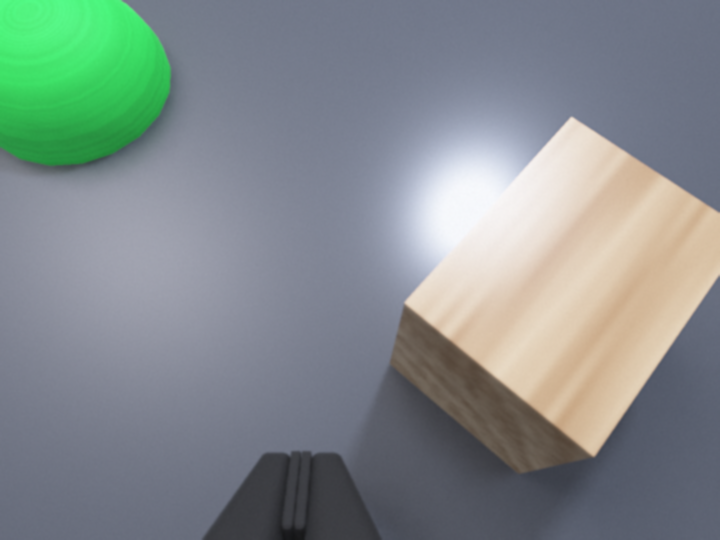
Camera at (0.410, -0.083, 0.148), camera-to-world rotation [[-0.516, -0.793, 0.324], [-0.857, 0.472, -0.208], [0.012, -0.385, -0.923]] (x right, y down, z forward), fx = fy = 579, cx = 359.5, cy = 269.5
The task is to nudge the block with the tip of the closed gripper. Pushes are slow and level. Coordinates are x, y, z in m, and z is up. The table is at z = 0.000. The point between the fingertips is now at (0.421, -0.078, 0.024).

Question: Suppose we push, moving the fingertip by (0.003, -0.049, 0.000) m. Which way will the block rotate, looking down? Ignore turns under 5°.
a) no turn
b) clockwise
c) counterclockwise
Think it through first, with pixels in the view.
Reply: The push goes from (302, 478) to (491, 343).
In the view, it goes mostly right.
The center of mass is at (543, 307).
The push's line passes through the center of mass.
Pushing right, through the center of mass, slides it with almost no turn.
Answer: a
